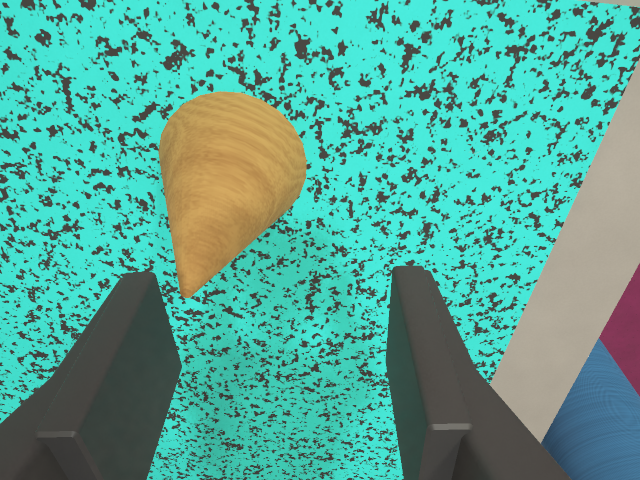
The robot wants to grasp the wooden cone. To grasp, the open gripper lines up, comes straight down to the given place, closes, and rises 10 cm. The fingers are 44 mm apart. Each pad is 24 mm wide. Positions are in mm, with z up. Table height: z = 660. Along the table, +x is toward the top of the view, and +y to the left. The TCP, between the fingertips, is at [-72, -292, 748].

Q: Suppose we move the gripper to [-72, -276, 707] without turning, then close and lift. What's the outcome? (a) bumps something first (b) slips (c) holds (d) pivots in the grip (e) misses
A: c

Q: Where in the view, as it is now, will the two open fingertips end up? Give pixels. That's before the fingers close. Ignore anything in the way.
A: [151, 219] and [311, 215]

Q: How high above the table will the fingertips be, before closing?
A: 47 mm

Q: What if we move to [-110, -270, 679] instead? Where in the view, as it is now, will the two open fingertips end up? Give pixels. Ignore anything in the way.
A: [177, 268] and [295, 265]
